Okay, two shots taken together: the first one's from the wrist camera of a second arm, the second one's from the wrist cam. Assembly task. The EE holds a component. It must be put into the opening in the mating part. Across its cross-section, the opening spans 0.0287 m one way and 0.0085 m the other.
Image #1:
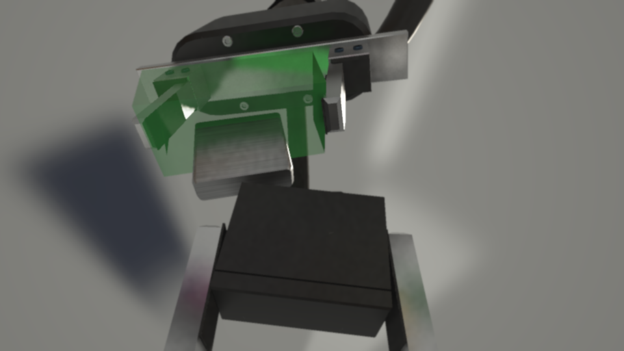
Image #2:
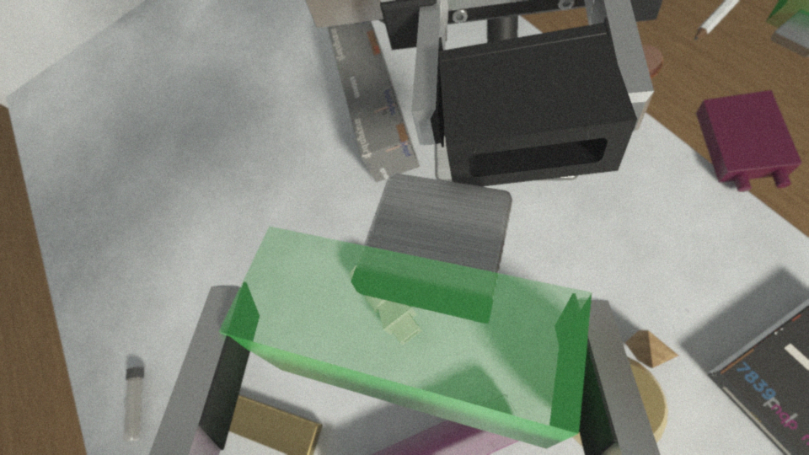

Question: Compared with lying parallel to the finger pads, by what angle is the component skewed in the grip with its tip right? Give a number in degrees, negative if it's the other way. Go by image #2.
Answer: 14
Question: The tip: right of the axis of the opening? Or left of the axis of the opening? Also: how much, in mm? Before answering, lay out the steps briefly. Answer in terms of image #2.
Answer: Tip at (449, 191), opening at (535, 158)
Gap along the axis ≈ 4.0 mm
Pushed straight in, it lands at (448, 176)
Its miss has a component of 88.4 px left
Scale that way ≈ 4.57 px/mm
Offset = 88.4 / 4.57 = 19.3 mm
Final answer: left, 19.3 mm
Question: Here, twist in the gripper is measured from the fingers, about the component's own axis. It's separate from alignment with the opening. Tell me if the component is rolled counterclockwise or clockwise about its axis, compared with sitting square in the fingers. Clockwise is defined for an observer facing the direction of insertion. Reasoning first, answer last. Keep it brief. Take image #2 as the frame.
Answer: Across its tip, its midline runs from (393, 181) to (509, 200)
Square in the fingers, that would run from (393, 176) to (508, 205)
So it's rolled about 9° counterclockwise
Final answer: counterclockwise
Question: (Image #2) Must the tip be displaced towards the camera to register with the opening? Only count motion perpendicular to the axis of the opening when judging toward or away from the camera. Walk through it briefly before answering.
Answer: Tip at (449, 191), opening at (535, 158)
Gap along the axis ≈ 4.0 mm
Pushed straight in, it lands at (448, 176)
Its miss has a component of 4.2 px away from the camera
Scale that way ≈ 2.6 px/mm
Offset = 4.2 / 2.6 = 1.6 mm
Final answer: yes
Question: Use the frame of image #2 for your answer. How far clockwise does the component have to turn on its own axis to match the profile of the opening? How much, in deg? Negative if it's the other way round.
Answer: -4
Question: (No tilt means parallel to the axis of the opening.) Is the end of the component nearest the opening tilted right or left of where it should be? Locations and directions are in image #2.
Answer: right
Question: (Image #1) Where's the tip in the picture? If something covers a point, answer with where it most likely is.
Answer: (244, 185)
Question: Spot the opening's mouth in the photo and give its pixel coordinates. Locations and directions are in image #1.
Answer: (310, 209)
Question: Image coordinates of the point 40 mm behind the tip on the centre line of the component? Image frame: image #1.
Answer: (237, 105)
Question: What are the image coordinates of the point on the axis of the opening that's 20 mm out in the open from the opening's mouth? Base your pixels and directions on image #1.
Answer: (316, 159)
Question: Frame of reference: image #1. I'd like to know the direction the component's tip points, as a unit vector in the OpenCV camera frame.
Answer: [0.19, 0.70, -0.69]
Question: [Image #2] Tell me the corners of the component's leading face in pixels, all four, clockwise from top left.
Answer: (391, 172), (511, 191), (508, 209), (396, 191)
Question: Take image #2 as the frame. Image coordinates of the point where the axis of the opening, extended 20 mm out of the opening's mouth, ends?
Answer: (551, 240)
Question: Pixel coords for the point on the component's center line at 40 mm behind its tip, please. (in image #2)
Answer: (401, 365)
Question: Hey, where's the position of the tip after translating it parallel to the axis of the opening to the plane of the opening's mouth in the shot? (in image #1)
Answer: (241, 196)
